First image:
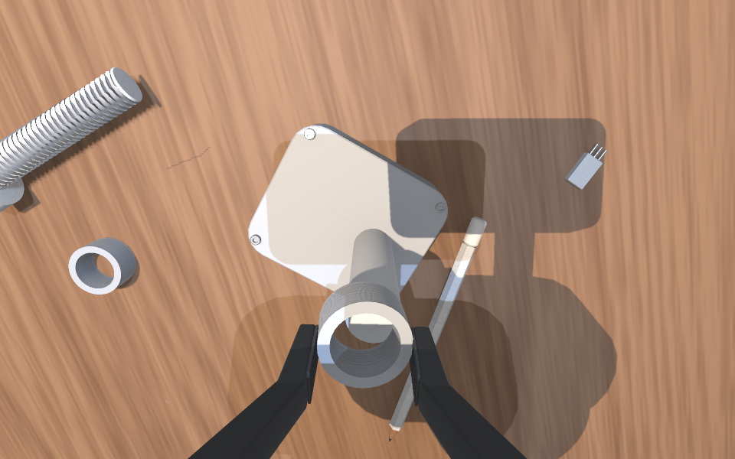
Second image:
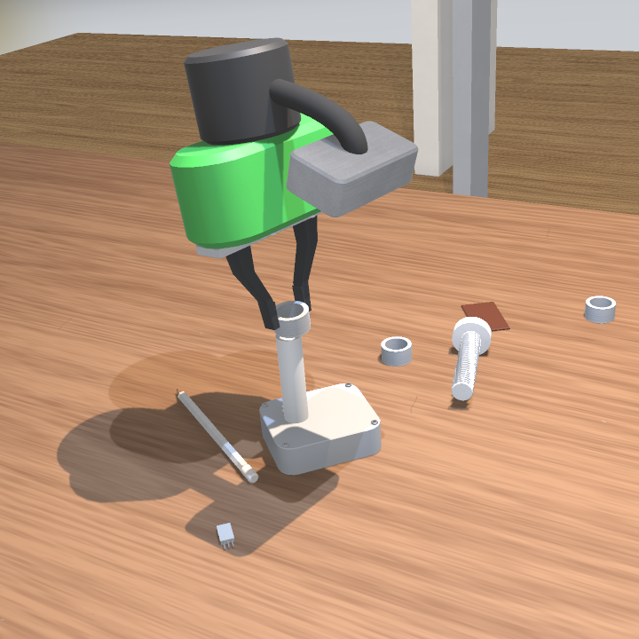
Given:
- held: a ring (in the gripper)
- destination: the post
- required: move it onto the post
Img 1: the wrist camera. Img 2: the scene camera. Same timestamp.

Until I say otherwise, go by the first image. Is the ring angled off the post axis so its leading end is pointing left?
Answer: yes

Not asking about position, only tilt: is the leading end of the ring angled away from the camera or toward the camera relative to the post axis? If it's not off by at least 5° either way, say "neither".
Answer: neither

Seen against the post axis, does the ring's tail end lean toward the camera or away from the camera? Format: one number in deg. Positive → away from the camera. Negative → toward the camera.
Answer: -2
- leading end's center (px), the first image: (362, 321)
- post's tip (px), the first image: (374, 317)
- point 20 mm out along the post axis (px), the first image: (374, 356)
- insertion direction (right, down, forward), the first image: [0.01, -0.28, 0.96]
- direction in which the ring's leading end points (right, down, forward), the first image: [-0.07, -0.26, 0.96]
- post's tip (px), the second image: (288, 334)
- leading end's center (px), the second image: (292, 328)
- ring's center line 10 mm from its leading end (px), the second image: (290, 315)
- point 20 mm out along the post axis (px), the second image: (285, 307)
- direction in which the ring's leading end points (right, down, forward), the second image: [0.10, 0.84, 0.53]
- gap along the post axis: 3.8 mm
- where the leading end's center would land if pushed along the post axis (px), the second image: (292, 333)
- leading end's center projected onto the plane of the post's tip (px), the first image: (362, 314)
